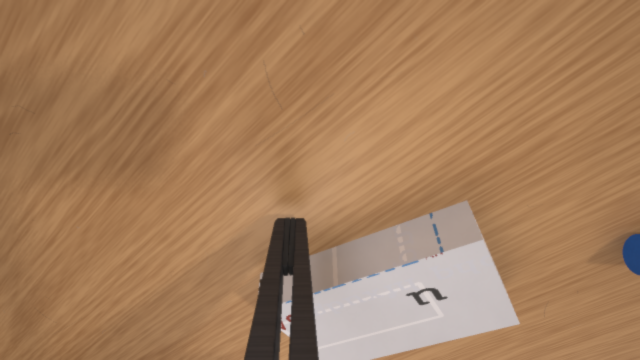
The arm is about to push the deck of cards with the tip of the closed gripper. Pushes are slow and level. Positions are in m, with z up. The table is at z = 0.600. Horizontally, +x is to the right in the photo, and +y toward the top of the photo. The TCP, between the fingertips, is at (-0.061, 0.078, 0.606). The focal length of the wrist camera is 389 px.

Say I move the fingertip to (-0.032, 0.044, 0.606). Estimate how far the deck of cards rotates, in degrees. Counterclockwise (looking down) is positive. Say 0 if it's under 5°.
0

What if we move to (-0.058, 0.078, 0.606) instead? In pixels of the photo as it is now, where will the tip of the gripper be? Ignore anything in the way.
(299, 221)

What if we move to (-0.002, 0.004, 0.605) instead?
(418, 320)
